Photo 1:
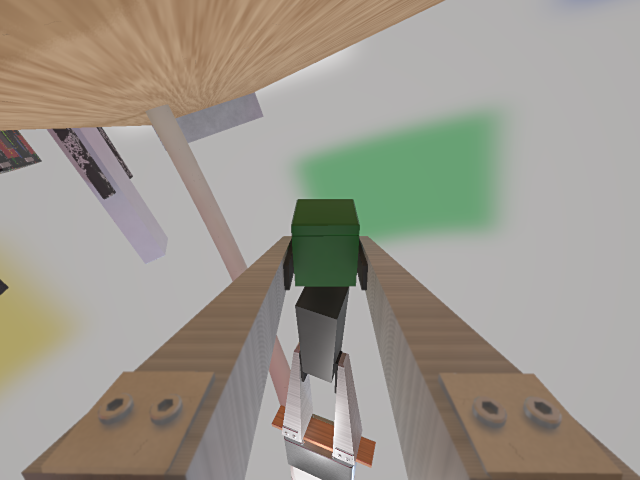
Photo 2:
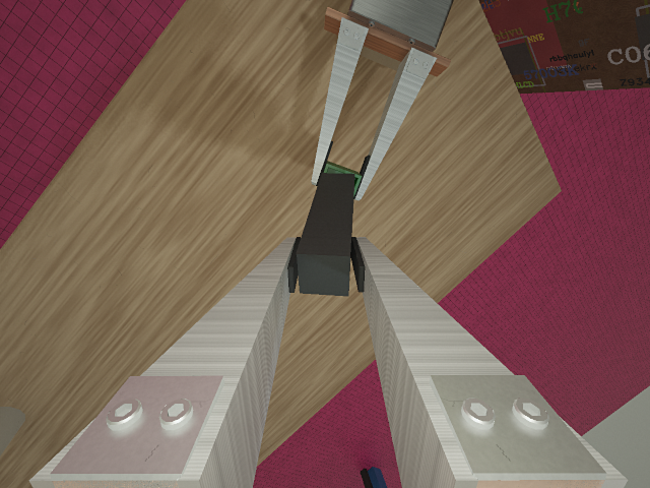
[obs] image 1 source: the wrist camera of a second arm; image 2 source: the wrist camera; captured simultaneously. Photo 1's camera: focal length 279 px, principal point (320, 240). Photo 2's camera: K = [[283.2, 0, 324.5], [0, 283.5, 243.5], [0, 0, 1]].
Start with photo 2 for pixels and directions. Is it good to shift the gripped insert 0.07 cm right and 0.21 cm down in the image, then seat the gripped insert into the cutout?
No. Swing the gripped insert's back end 6 degrees right and 14 degrees up in the image, pivoting on its leading end. Twist it 20 degrees clockwise, as seen from its back end. Then make that move, and slide it straight in.
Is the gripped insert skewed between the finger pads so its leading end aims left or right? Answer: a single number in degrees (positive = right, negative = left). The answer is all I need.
6
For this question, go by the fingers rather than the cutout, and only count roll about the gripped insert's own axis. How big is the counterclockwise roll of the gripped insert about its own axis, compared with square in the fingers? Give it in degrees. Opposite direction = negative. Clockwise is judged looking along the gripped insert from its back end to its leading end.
1
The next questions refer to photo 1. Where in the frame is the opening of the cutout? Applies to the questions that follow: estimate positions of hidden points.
(325, 268)
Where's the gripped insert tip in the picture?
(323, 294)
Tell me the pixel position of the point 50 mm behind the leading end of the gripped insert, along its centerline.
(322, 333)
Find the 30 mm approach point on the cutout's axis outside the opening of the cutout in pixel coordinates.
(325, 307)
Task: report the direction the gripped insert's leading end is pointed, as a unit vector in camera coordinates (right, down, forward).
[0.00, -0.70, -0.71]
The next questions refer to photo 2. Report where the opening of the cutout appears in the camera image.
(337, 187)
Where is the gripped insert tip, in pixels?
(338, 188)
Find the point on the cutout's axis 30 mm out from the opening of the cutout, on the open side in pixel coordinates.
(339, 194)
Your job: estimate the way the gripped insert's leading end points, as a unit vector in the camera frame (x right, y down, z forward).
[0.11, -0.57, 0.82]
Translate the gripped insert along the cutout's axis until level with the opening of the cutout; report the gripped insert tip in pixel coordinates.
(337, 185)
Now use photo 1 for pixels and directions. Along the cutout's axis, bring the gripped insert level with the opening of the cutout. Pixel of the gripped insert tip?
(323, 270)
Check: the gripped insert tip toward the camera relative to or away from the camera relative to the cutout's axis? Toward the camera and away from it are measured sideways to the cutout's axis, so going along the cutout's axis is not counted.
toward
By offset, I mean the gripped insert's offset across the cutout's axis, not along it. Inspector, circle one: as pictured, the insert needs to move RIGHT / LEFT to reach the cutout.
Right
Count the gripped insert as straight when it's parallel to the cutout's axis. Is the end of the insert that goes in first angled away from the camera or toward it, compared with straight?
toward
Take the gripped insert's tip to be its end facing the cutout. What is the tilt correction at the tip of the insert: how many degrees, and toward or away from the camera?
16° away from the camera
